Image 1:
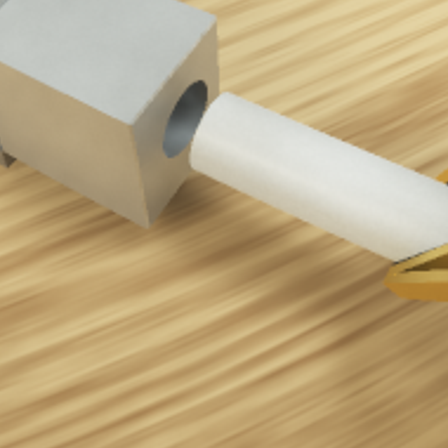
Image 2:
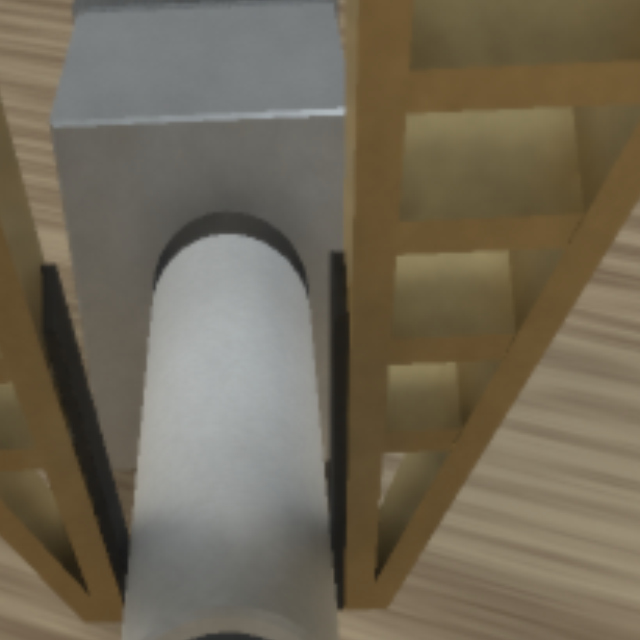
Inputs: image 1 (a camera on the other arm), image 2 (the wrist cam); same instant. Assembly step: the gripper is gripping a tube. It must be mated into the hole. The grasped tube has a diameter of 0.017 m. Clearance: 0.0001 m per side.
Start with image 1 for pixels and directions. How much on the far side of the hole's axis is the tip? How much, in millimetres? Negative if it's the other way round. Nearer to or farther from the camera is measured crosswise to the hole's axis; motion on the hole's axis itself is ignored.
0.0

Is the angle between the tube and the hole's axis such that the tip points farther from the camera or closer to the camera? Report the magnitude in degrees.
0°
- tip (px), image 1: (212, 131)
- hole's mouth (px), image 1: (186, 119)
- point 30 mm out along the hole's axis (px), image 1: (319, 178)
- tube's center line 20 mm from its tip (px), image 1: (301, 171)
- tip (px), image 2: (231, 319)
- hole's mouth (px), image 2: (231, 296)
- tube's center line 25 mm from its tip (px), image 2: (231, 430)
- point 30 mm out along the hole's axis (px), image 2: (232, 424)
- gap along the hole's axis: 6.2 mm
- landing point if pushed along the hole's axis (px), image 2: (231, 296)
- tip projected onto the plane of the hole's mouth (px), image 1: (185, 119)
